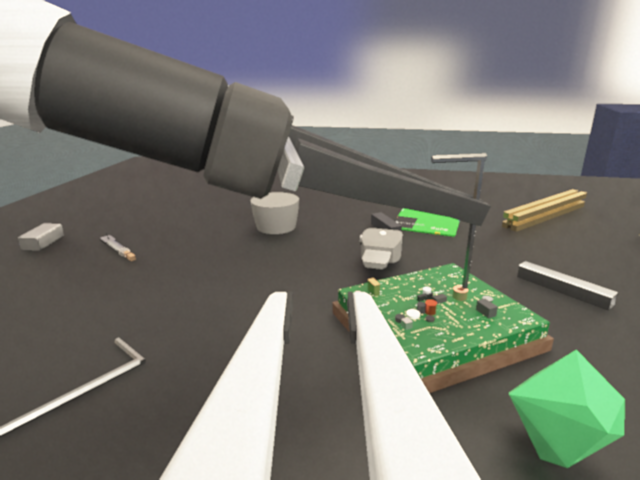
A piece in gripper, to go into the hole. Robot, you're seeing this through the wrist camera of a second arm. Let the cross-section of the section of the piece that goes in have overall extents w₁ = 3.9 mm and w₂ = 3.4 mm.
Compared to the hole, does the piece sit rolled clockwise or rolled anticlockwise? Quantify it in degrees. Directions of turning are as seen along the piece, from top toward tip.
Hard to tell from this view: probably between 35 deg clockwise and 31 deg anticlockwise. A closer look or another angle would help.

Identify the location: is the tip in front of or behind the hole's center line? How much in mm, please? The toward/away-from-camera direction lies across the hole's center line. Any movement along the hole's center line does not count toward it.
in front, 2 mm

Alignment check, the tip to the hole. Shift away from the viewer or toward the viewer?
away

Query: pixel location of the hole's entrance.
[460, 289]

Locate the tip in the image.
[464, 287]

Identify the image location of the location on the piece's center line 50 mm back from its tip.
[475, 206]

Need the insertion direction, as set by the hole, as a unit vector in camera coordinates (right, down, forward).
[0.01, 0.92, 0.39]

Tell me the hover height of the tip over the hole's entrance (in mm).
2 mm

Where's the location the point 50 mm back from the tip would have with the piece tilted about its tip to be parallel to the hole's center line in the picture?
[475, 206]

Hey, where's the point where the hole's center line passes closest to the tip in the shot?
[461, 285]

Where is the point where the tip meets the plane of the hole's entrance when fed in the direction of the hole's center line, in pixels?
[464, 291]
